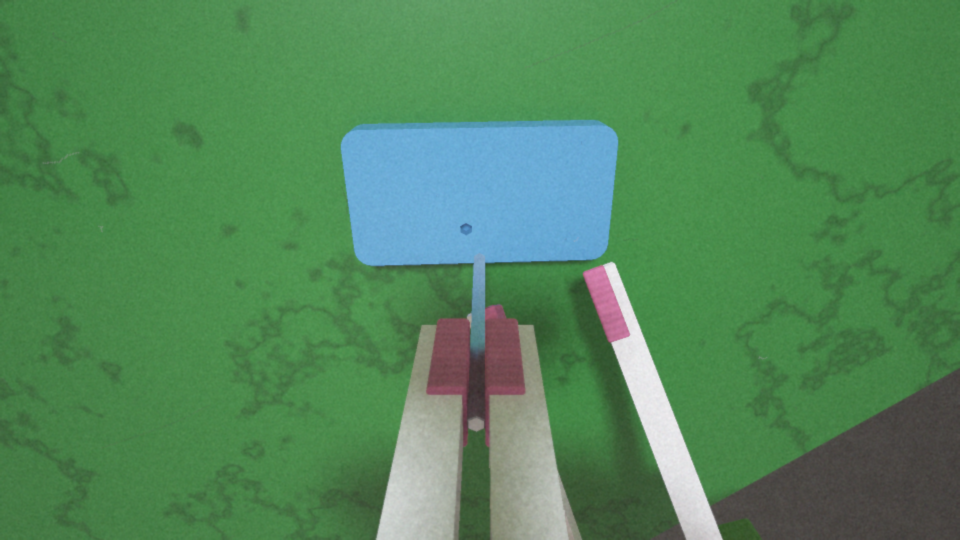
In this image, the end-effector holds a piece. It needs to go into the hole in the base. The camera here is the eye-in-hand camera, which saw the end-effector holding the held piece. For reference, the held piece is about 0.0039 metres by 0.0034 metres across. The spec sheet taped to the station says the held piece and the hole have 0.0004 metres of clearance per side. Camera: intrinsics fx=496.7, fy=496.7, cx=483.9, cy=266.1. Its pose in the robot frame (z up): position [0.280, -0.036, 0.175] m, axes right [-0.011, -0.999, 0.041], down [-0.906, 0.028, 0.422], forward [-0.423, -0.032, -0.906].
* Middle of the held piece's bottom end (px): (479, 258)
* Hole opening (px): (466, 229)
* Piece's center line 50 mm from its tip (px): (477, 354)
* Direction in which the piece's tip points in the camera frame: [0.00, -0.45, 0.89]
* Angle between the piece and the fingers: 1 degree
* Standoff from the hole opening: 20.3 mm
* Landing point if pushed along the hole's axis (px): (477, 234)
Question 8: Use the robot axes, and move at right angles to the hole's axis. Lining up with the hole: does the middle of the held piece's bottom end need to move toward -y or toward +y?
+y
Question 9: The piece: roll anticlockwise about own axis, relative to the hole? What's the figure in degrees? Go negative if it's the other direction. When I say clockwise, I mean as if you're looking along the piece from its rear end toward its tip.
-1
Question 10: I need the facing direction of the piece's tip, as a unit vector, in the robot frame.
[0.03, -0.04, -1.00]
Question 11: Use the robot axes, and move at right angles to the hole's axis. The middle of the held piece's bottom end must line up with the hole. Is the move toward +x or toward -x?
+x
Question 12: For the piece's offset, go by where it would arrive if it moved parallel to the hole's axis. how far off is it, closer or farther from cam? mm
farther, 2.3 mm
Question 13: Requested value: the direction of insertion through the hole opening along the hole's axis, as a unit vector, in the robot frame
[0.00, 0.00, -1.00]
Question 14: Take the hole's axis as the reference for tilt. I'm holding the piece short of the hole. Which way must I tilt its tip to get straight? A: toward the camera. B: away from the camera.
B
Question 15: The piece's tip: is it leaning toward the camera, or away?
toward
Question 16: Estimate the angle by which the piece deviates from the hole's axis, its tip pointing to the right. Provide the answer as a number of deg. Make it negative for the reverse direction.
2
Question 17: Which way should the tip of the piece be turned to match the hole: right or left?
Left
